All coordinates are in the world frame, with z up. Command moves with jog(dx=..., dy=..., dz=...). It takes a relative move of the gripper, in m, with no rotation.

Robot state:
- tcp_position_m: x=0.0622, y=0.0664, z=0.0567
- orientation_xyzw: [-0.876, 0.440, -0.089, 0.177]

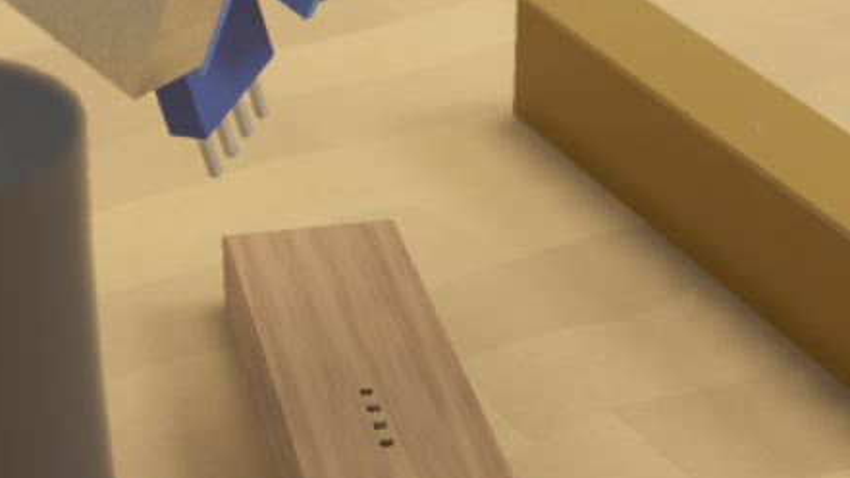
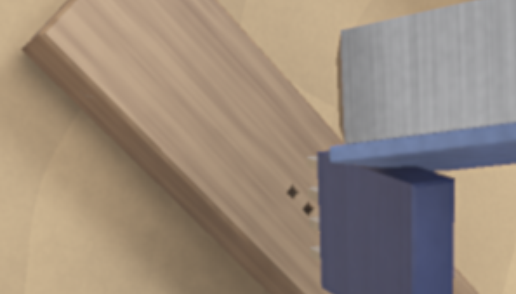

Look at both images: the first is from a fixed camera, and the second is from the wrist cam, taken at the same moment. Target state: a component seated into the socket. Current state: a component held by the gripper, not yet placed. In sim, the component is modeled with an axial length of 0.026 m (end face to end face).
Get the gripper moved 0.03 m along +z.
jog(dx=0.0000, dy=0.0000, dz=0.0300)

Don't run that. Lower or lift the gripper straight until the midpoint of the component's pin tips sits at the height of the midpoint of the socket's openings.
jog(dx=0.0000, dy=0.0000, dz=-0.0282)
